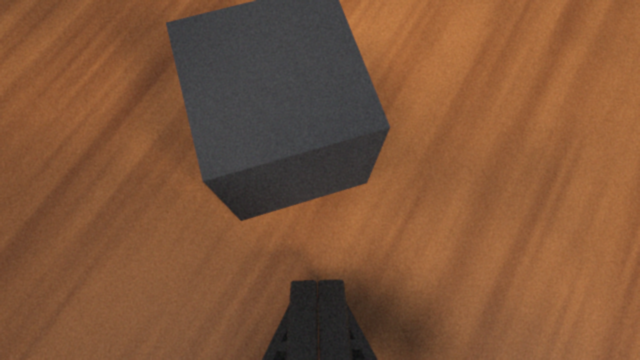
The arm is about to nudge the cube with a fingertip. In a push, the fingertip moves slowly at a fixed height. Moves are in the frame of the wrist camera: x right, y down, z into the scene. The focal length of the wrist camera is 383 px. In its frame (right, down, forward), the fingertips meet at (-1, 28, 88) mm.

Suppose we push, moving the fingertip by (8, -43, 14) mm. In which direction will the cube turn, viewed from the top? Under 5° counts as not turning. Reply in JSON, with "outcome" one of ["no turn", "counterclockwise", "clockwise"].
{"outcome": "counterclockwise"}

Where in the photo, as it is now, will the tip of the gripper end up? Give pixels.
(348, 121)

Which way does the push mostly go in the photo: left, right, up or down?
up

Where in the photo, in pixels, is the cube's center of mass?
(281, 114)
